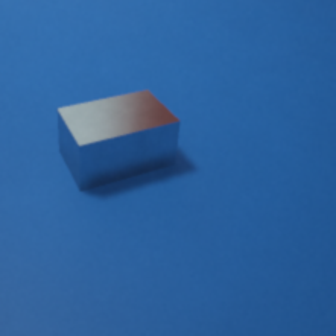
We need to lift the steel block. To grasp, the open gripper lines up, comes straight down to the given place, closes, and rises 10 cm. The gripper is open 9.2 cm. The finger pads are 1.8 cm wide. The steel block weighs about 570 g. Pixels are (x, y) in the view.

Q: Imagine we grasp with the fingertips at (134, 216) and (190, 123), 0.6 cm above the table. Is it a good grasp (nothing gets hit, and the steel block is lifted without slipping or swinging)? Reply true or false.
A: false
